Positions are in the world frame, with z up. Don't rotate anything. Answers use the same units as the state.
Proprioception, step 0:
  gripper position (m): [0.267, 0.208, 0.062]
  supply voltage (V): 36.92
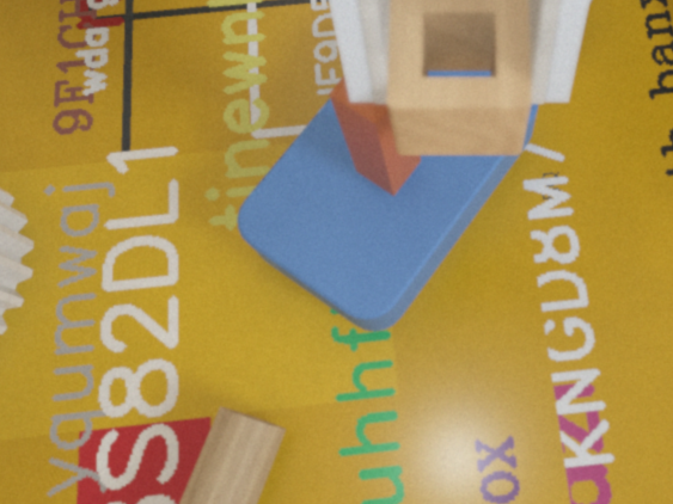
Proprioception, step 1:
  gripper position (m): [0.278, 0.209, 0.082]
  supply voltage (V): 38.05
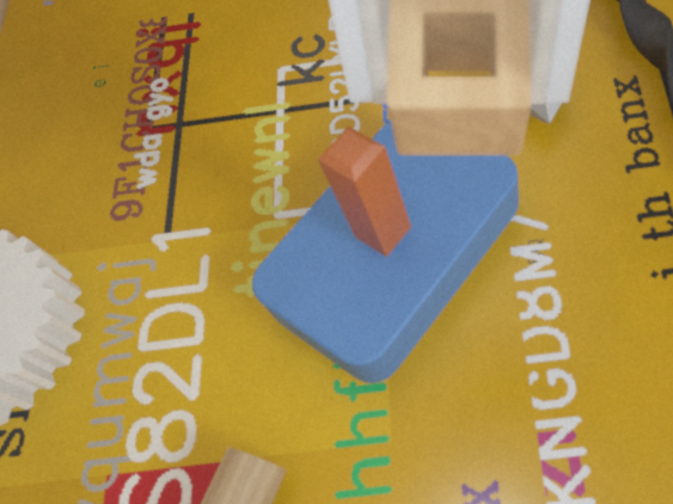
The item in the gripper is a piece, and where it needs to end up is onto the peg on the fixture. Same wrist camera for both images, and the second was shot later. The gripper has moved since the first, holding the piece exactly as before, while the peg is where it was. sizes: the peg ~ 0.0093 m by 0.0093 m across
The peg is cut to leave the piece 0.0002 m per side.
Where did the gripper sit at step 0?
[0.267, 0.208, 0.062]
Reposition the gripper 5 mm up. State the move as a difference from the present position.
[0.000, 0.000, 0.005]
